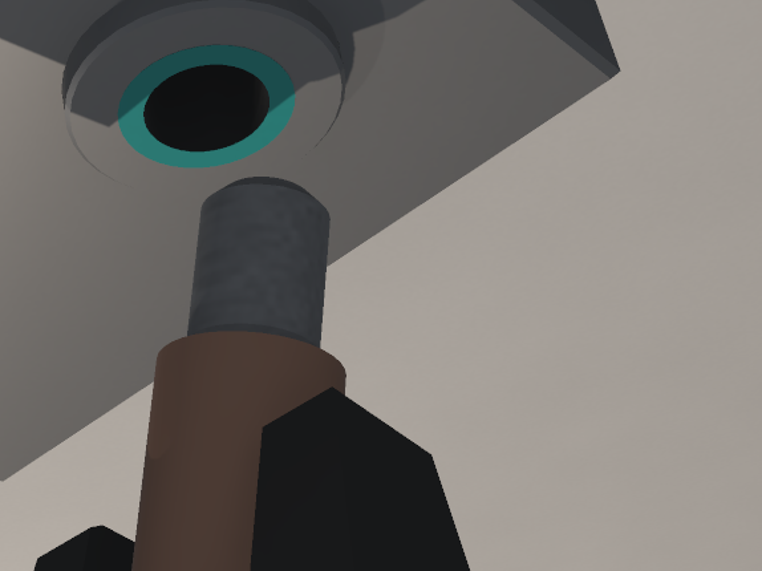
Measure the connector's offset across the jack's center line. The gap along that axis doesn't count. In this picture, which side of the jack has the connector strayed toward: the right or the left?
It has strayed toward the right.
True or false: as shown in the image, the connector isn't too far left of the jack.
True
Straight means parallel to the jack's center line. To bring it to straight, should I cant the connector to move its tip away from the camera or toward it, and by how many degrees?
Tip away from the camera, 8°
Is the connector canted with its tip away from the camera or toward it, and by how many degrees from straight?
Tip toward the camera, 8°
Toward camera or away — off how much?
1.1 mm toward the camera.
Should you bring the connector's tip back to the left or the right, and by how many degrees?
The left, 14°
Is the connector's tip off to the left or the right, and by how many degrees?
The right, 14°
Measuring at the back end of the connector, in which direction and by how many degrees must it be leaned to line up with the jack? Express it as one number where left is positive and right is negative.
-14°
